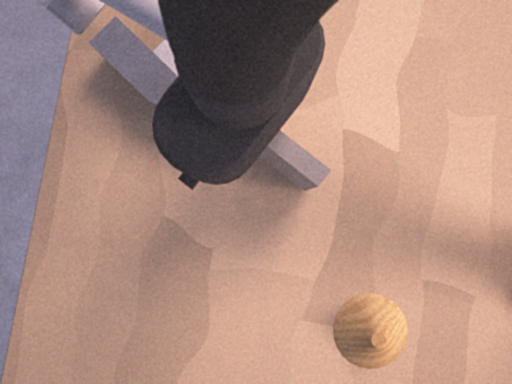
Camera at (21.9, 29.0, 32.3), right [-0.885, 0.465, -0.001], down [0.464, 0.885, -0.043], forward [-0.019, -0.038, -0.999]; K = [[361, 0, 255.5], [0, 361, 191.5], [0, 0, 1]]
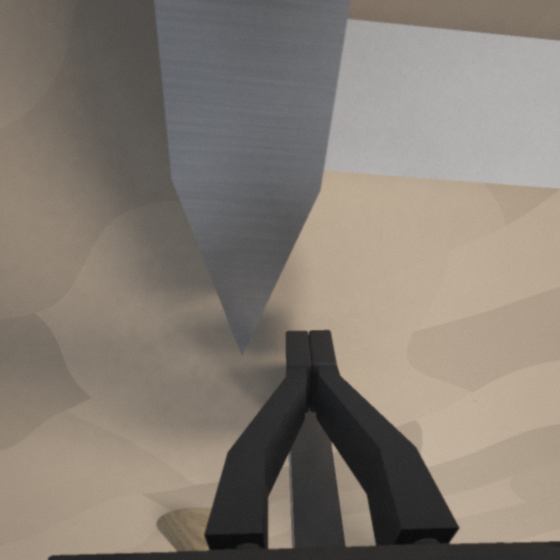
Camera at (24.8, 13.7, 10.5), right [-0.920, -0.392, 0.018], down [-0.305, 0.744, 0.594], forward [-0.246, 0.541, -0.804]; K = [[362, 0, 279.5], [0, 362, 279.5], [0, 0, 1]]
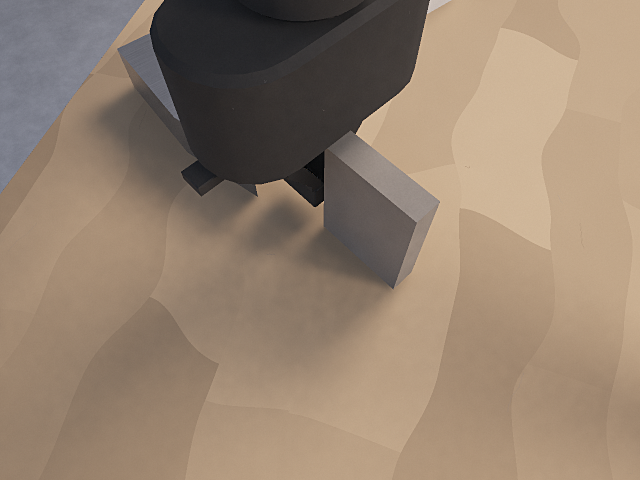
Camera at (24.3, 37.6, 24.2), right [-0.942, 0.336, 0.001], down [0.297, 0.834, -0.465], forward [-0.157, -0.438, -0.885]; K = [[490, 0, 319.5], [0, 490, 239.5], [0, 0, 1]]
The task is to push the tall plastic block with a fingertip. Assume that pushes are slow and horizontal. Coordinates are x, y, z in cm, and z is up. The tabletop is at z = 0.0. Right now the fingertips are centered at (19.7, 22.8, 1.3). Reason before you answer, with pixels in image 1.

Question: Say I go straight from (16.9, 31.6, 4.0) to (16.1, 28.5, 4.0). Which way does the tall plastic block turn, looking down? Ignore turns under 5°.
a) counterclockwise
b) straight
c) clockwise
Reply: Center of mass: (290, 161)
Path: (328, 207) to (318, 167)
Looking along the push, its line passes 2.0 cm right of the center of mass.
Pushing on the right turns it counterclockwise.
Answer: a
